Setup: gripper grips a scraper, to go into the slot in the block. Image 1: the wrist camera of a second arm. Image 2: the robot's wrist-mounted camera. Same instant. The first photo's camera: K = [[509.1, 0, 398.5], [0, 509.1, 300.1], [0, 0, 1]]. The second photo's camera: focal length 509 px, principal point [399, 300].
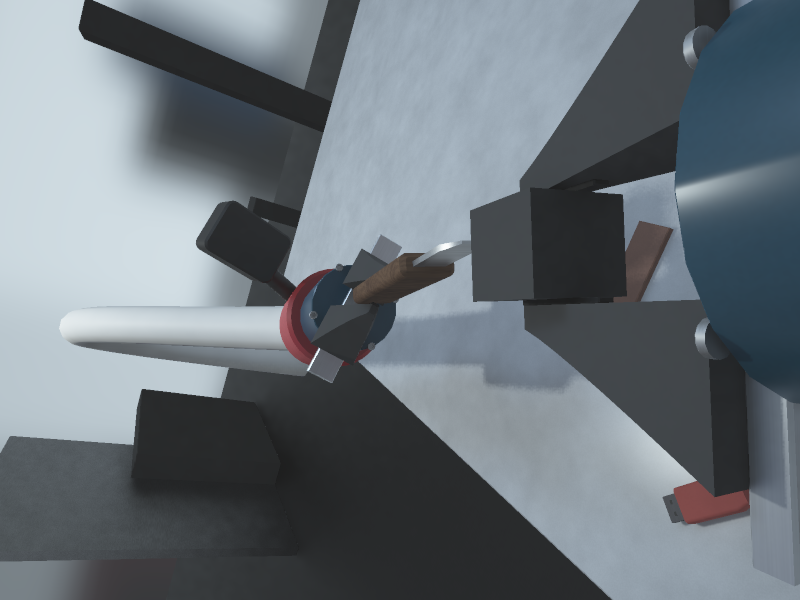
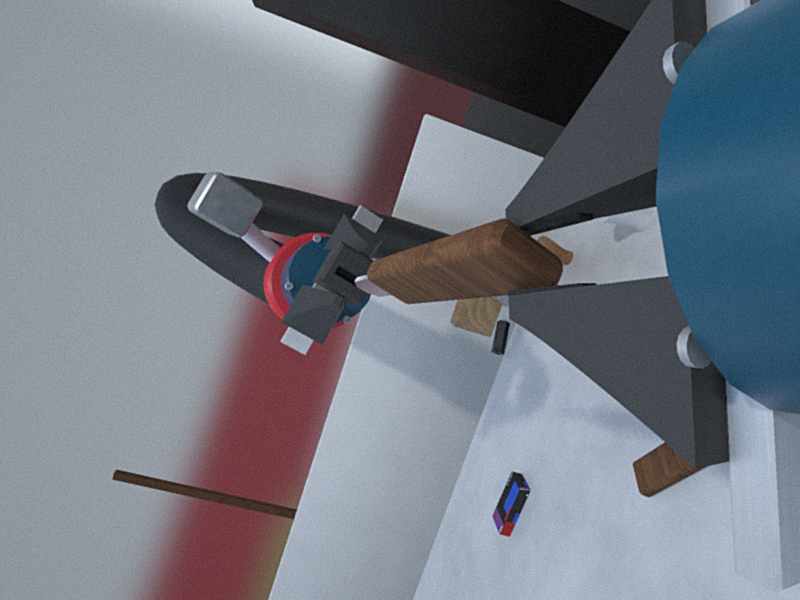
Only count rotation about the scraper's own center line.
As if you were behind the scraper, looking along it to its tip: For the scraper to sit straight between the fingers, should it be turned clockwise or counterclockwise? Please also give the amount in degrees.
counterclockwise, 31°
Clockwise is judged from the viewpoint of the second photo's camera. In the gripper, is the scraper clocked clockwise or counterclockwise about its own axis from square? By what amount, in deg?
clockwise, 31°
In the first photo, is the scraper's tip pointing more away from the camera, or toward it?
toward
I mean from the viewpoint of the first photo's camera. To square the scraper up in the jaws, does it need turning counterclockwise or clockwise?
clockwise
